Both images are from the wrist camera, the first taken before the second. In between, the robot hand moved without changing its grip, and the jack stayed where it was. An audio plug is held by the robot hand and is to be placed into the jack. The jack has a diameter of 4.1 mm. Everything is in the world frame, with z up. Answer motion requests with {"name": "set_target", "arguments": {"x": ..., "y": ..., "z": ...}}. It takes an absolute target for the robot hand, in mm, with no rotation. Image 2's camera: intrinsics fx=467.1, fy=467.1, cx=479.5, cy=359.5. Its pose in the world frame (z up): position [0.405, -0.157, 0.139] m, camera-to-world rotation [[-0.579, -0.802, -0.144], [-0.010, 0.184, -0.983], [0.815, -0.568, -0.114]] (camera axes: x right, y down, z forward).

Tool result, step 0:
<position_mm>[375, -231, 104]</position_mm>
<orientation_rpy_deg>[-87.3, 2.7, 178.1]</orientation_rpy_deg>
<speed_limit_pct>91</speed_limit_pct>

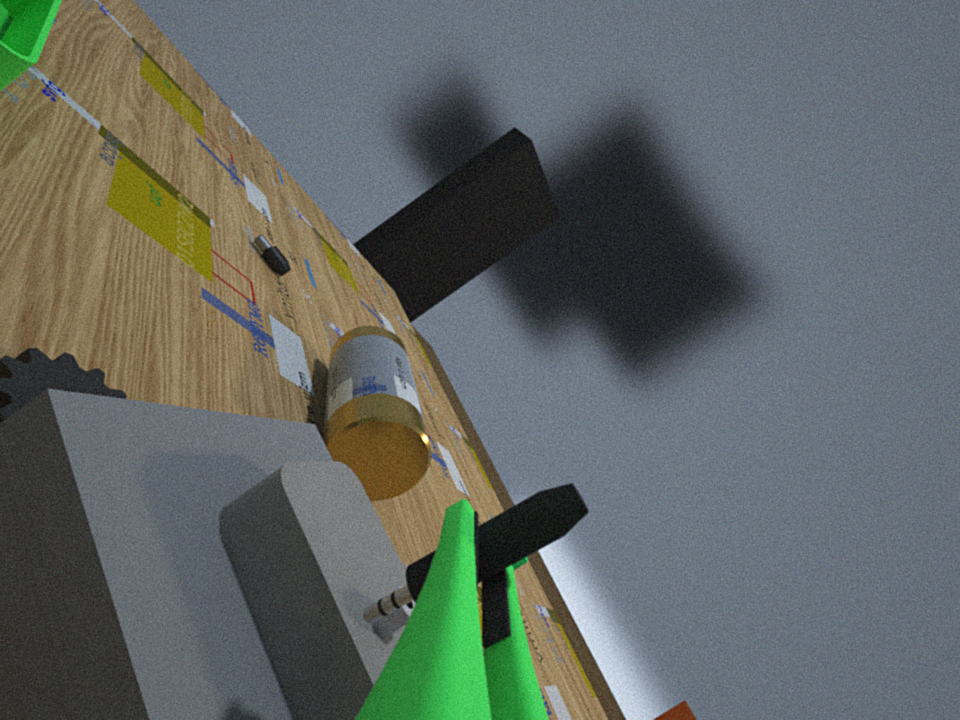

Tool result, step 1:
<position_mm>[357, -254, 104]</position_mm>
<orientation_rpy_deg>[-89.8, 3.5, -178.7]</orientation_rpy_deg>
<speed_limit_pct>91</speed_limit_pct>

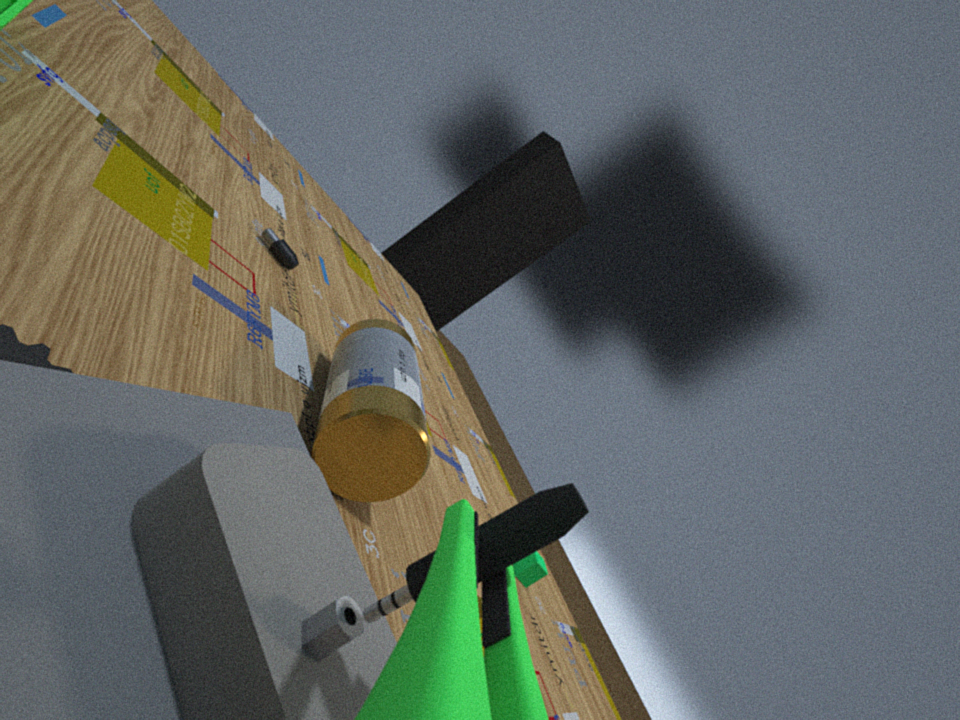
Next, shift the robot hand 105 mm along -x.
{"name": "set_target", "arguments": {"x": 252, "y": -254, "z": 104}}

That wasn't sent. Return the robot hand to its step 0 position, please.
{"name": "set_target", "arguments": {"x": 375, "y": -231, "z": 104}}

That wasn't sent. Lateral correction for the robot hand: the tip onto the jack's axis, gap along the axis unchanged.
{"name": "set_target", "arguments": {"x": 359, "y": -254, "z": 104}}
